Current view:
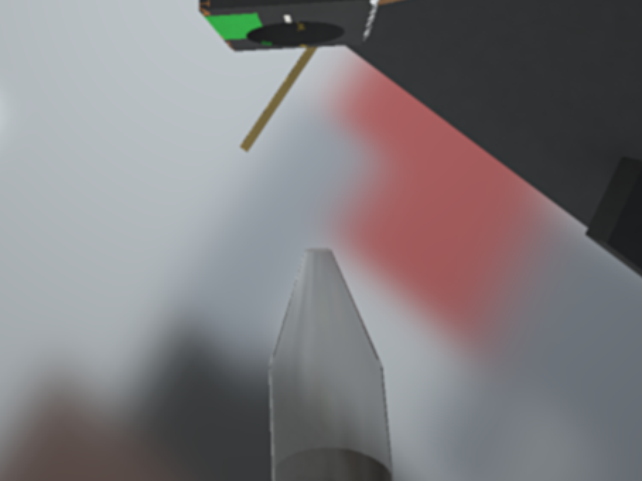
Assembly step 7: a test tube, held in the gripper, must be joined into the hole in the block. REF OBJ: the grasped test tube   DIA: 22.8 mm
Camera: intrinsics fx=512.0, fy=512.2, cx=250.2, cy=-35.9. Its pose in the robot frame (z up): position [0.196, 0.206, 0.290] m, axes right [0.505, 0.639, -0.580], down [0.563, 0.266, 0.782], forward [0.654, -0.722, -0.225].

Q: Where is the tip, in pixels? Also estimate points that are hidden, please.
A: (318, 249)
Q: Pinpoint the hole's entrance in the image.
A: (295, 34)
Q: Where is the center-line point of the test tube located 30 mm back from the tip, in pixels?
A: (329, 424)
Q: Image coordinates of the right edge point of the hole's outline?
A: (344, 32)
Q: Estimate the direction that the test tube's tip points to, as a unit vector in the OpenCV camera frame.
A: [-0.02, -0.93, 0.37]
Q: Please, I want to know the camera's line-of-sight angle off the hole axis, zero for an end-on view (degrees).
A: 76 degrees
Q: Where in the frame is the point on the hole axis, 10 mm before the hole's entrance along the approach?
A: (297, 75)
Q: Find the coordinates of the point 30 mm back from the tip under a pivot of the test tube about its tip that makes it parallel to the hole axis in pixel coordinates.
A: (329, 424)
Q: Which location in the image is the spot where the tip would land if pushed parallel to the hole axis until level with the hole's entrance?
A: (304, 36)
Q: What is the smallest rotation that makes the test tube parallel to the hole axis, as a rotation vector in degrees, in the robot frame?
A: [0, 0, 0]
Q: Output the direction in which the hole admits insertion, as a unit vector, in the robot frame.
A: [-0.29, -0.53, -0.80]
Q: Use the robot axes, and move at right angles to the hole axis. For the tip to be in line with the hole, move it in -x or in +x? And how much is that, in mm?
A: -x, 3 mm
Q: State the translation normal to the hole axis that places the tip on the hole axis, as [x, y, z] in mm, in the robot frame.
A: [-2.8, -0.5, 1.4]
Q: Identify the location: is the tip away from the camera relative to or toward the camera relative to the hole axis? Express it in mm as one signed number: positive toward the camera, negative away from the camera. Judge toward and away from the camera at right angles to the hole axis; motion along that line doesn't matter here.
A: -2
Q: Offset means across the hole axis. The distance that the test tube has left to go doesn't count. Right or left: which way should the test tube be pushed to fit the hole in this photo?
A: It should be pushed to the left.
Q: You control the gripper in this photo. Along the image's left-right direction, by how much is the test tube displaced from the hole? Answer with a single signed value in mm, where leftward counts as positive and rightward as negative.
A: -2 mm
